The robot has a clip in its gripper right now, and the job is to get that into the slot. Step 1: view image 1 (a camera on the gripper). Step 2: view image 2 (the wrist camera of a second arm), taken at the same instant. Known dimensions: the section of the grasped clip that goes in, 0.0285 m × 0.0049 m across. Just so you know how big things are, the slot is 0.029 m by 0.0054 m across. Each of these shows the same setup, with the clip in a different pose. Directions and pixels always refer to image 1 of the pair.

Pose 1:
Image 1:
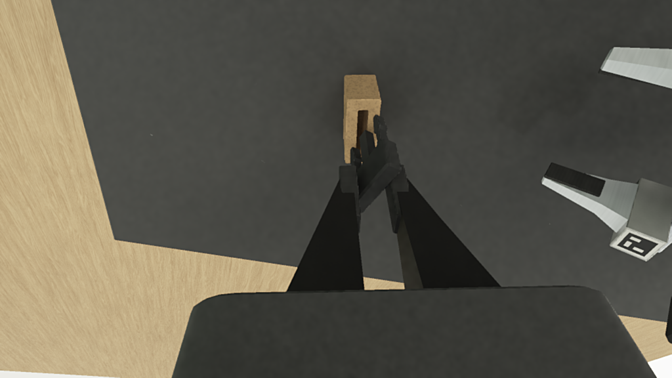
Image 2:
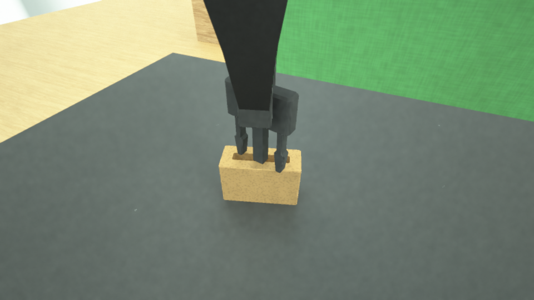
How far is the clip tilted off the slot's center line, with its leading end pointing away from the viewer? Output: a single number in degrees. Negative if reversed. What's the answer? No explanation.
0

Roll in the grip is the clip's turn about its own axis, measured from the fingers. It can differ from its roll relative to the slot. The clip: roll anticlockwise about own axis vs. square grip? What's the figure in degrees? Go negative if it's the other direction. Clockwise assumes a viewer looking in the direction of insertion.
-29

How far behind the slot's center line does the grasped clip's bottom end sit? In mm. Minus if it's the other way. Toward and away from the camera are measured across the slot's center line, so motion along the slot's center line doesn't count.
+0.4

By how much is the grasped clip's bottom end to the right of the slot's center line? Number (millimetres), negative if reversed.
+2.2

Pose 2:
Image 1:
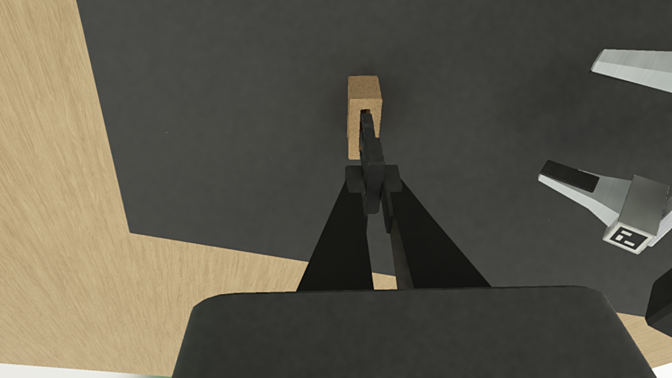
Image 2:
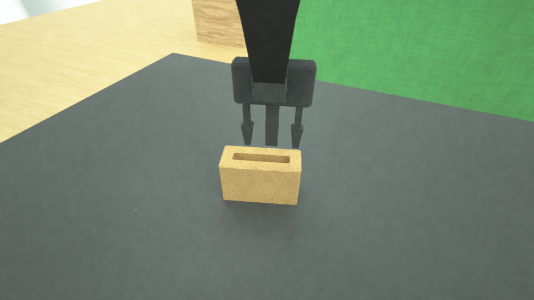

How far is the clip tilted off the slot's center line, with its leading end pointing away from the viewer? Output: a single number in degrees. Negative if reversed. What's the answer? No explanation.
0

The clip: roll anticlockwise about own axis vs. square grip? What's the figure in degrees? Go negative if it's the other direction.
0

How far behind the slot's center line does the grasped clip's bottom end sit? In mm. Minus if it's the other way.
-5.1

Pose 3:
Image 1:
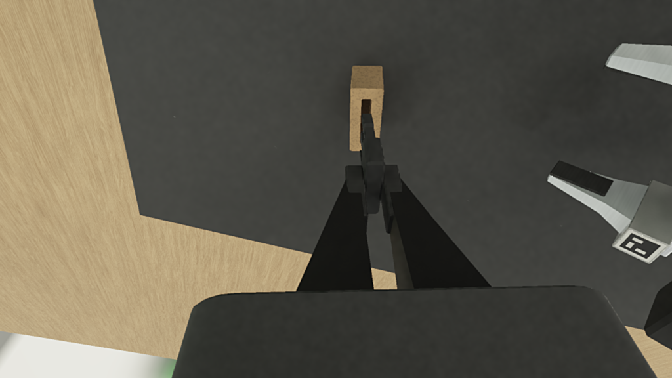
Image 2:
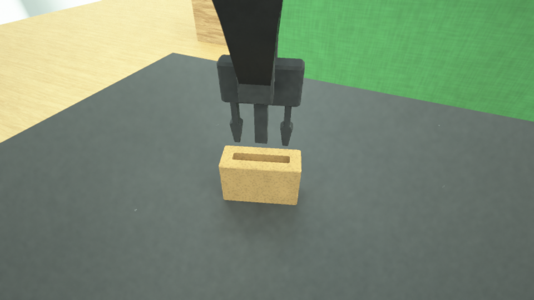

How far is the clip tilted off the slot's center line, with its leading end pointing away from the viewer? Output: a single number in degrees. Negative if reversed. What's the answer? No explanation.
0

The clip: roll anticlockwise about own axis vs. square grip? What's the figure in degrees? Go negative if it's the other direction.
0

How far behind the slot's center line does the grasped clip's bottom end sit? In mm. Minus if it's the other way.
-0.2

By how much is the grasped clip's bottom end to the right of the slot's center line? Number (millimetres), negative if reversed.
0.0
